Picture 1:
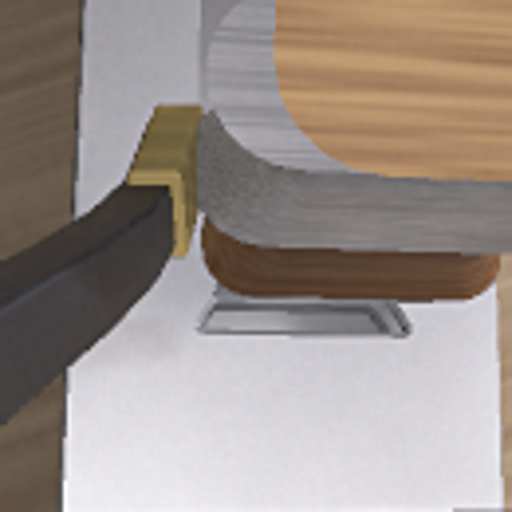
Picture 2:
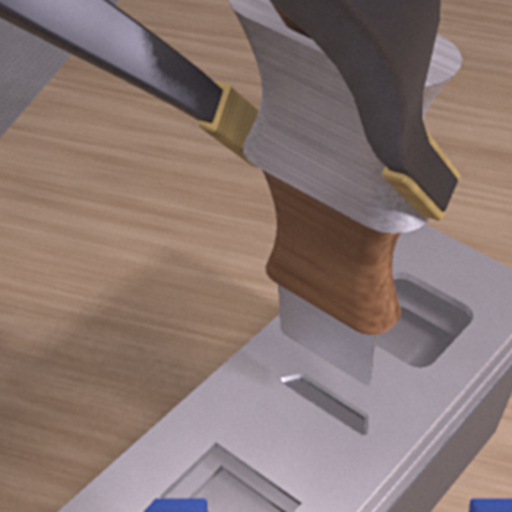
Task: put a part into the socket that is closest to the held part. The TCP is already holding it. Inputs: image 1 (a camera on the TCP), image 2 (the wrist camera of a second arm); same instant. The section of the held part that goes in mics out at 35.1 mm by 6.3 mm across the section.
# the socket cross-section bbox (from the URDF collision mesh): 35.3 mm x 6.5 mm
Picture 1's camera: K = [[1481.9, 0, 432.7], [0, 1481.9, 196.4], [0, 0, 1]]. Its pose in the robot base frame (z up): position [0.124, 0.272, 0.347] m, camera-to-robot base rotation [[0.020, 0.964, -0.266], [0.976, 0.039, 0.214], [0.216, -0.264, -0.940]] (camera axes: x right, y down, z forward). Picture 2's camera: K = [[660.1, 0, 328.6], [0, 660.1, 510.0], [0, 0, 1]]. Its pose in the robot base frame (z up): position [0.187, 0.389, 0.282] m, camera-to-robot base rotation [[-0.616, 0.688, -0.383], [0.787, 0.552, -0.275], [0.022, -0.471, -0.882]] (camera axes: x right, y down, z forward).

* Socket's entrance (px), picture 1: (305, 311)
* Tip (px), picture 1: (326, 281)
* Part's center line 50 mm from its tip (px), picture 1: (387, 196)
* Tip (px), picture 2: (329, 353)
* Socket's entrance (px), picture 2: (328, 401)
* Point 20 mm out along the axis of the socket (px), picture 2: (329, 362)
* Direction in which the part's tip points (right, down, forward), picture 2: [-0.02, 0.47, 0.88]
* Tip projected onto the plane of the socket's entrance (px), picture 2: (328, 401)
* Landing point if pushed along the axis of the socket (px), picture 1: (305, 311)
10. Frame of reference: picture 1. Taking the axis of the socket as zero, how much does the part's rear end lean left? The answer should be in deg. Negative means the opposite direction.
0
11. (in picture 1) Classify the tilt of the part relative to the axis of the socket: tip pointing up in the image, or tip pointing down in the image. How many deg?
0 deg
